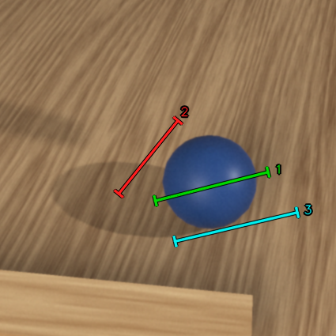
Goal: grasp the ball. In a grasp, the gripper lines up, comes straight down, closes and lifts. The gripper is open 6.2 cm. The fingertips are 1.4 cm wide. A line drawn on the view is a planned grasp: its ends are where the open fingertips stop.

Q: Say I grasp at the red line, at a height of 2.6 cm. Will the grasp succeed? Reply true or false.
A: false
